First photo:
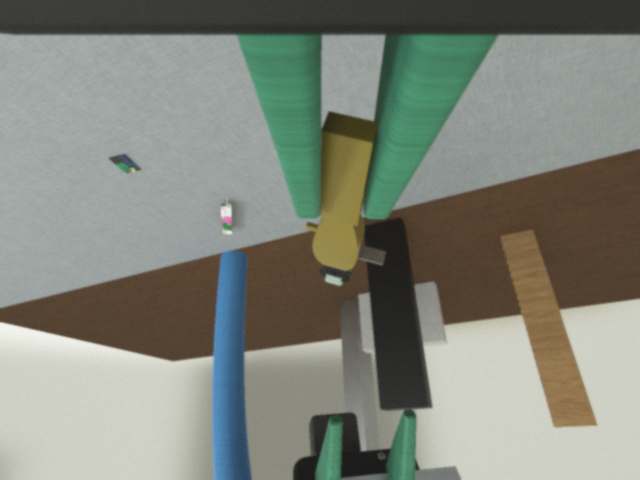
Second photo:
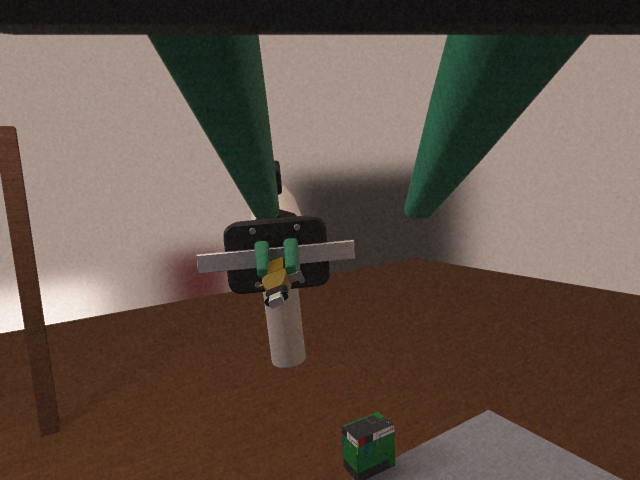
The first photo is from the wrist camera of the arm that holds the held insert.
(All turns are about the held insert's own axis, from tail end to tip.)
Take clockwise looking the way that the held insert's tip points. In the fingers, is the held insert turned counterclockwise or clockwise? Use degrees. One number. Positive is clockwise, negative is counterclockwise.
16.7
